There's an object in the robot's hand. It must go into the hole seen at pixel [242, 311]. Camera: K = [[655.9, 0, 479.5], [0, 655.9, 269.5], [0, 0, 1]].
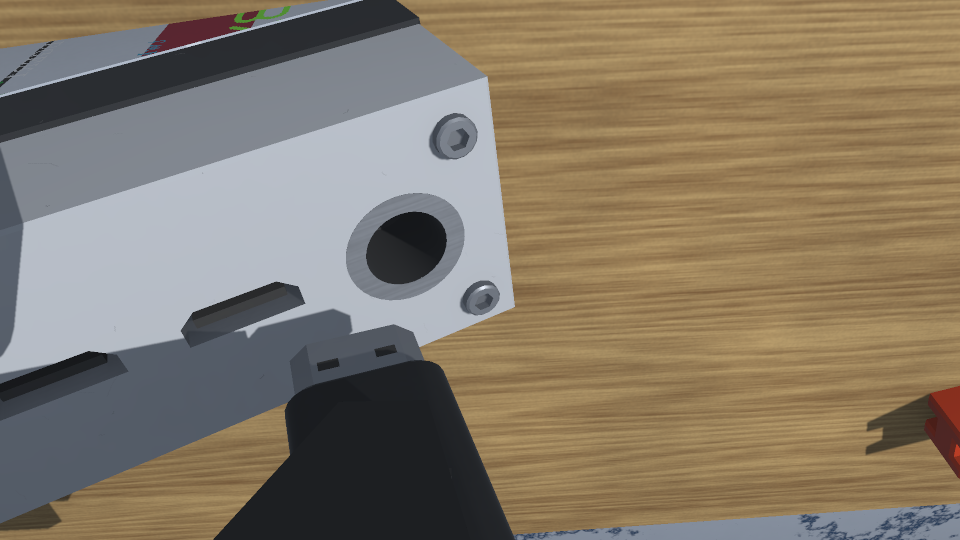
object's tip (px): (353, 347)
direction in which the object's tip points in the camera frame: [-0.32, -0.55, 0.77]
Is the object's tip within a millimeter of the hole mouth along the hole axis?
no
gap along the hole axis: 12 mm
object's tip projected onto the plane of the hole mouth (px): (326, 289)
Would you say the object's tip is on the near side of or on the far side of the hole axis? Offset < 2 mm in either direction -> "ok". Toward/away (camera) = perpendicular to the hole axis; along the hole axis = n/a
ok
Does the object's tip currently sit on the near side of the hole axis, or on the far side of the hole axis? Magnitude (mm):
far side, 1 mm
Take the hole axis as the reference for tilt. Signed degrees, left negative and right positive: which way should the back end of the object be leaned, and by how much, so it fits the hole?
+6°
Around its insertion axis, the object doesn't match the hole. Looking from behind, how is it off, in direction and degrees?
Clockwise by 7°
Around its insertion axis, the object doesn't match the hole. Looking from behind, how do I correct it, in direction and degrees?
Counter-clockwise by 7°
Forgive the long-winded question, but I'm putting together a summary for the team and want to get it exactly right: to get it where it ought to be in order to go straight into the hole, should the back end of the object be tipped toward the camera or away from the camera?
Away
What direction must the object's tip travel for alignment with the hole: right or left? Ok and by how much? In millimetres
left, 10 mm
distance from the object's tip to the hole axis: 10 mm
